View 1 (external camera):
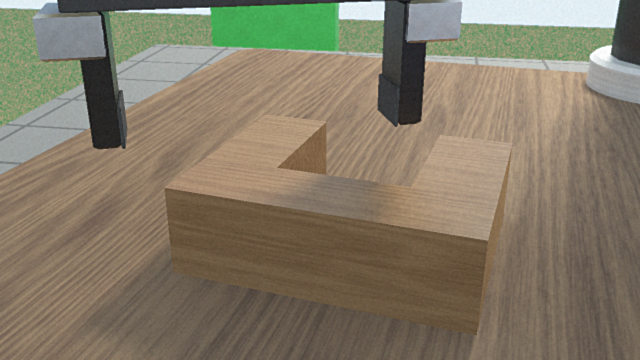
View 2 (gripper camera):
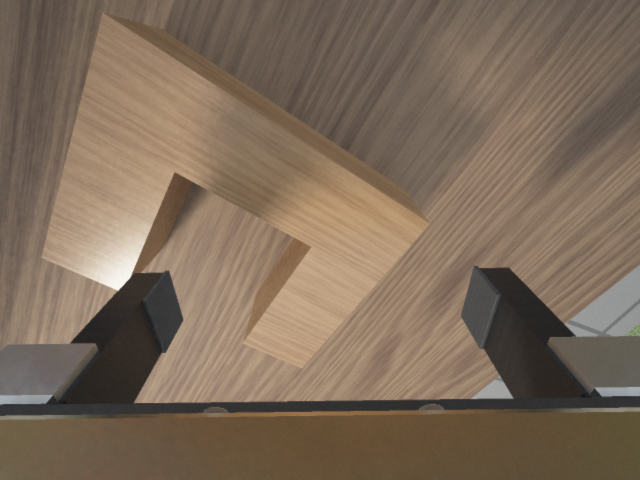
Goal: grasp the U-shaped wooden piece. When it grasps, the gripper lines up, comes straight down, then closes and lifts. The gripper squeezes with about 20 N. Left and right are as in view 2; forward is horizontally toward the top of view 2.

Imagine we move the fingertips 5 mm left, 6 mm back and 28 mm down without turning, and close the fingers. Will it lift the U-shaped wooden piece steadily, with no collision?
Yes.

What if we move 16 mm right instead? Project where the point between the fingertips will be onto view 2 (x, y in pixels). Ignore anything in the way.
(373, 293)

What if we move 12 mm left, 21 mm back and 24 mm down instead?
(292, 297)
